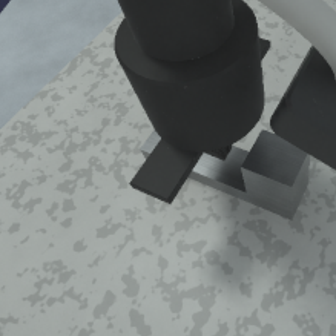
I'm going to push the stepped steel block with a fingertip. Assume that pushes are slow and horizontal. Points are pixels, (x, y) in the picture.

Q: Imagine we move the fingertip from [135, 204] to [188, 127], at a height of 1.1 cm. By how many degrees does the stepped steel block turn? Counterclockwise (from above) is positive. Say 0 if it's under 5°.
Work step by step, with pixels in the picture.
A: In the picture, it goes mostly up.
The center of mass is at [242, 168]. Projected to the push's height, it's at [243, 172].
The push's line passes left of the center of mass.
Pushing up, left of the center of mass, turns it clockwise.
Answer: -29
